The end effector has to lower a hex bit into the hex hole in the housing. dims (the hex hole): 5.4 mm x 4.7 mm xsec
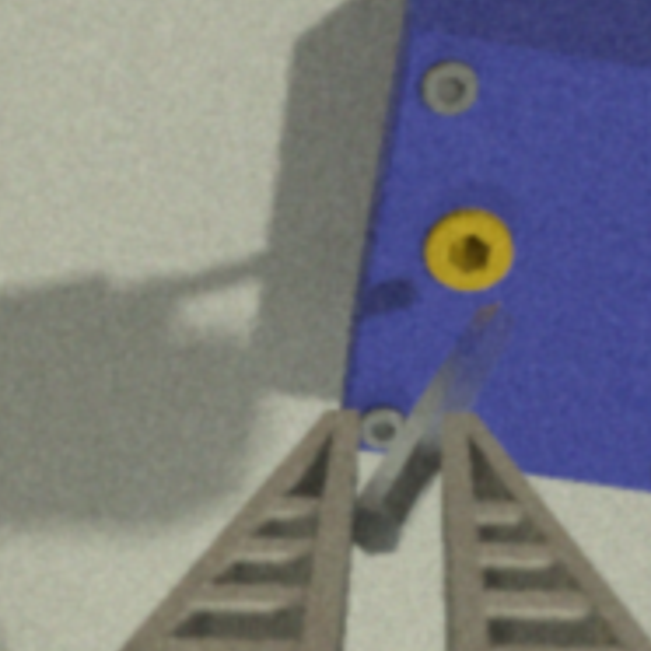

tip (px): [495, 322]
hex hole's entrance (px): [469, 254]
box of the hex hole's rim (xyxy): [448, 235, 490, 273]
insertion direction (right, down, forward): [0.01, -0.46, 0.89]
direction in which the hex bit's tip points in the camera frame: [0.29, -0.32, 0.90]
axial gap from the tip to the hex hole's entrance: 17.7 mm
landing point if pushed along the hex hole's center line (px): [488, 243]
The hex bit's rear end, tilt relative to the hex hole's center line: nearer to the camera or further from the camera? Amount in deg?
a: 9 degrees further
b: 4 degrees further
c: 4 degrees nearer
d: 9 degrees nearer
d
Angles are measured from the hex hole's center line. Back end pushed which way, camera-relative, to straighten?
Away from the camera.
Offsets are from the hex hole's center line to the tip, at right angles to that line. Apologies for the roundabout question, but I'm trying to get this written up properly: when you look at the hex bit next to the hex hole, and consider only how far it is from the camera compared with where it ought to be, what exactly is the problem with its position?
It's too close to the camera
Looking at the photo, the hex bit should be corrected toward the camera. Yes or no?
No
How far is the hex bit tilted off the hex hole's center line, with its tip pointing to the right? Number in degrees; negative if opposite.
+15
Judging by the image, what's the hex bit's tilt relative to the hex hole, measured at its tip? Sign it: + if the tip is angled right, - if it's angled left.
15°
